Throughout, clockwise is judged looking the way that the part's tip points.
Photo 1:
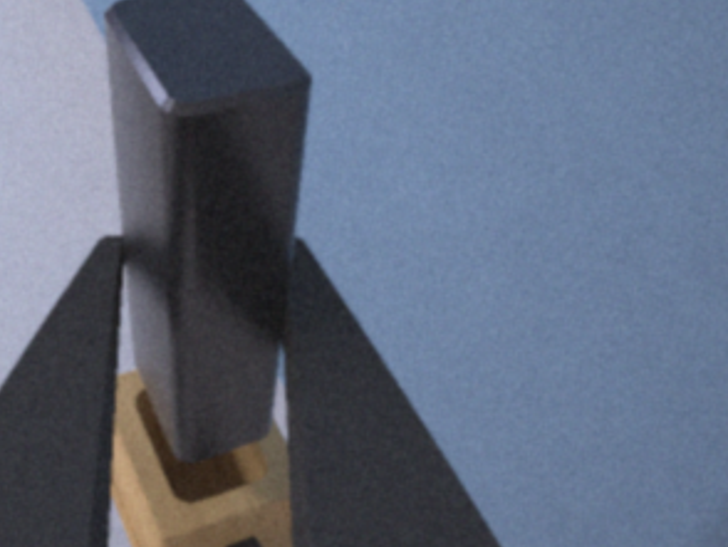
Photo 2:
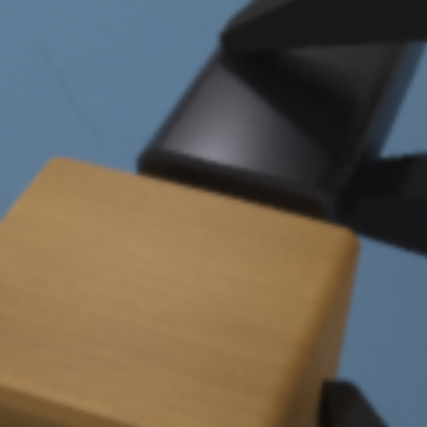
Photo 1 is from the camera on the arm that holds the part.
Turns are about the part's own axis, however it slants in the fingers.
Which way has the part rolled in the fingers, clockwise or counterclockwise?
counterclockwise

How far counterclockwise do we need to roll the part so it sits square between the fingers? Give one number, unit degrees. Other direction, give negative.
-22
